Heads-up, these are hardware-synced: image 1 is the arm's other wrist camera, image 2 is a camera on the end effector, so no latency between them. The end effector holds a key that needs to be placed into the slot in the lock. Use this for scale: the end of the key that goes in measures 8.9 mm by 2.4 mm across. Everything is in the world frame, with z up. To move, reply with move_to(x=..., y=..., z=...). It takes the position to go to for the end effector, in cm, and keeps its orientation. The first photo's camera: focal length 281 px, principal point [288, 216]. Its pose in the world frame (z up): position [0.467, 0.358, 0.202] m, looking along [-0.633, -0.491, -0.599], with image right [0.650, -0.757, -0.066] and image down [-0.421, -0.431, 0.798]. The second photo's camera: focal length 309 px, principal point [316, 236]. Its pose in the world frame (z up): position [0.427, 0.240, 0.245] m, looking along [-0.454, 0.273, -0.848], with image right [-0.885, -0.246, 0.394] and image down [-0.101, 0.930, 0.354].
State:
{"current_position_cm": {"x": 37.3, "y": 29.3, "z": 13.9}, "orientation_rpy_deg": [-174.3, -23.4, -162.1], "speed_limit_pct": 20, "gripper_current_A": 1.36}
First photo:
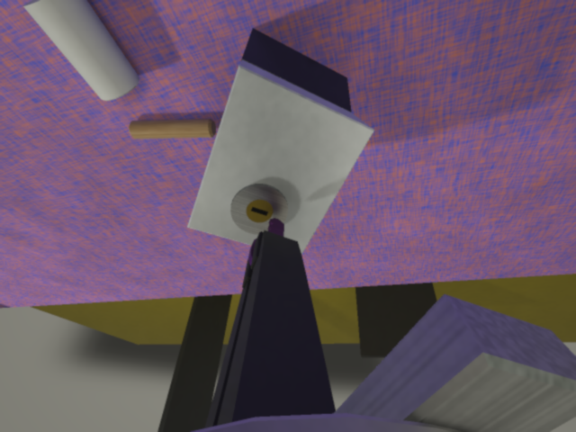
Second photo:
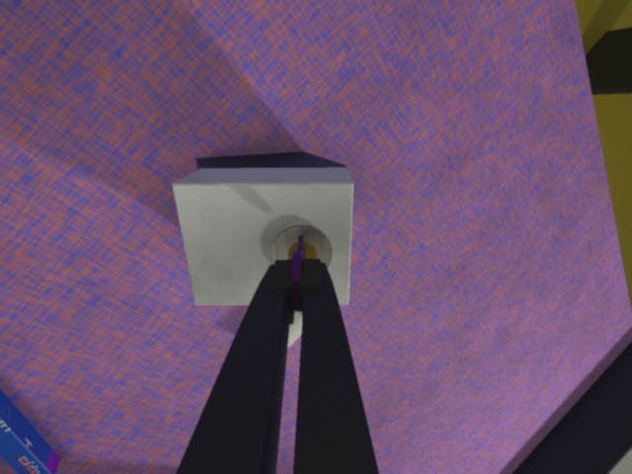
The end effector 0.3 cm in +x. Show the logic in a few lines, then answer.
Now at {"x": 37.3, "y": 29.3, "z": 13.9}
Move by {"x": 0.3, "y": 0.0, "z": 0.0}
x: 37.3 + 0.3 = 37.6
y: 29.3 + 0.0 = 29.3
z: 13.9 + 0.0 = 13.9
So: move_to(x=37.6, y=29.3, z=13.9)
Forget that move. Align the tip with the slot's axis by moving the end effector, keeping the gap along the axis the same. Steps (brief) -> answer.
Now at {"x": 37.3, "y": 29.3, "z": 13.9}
Move by {"x": -0.3, "y": 0.9, "z": 0.0}
x: 37.3 - 0.3 = 37.0
y: 29.3 + 0.9 = 30.2
z: 13.9 + 0.0 = 13.9
So: move_to(x=37.0, y=30.2, z=13.9)
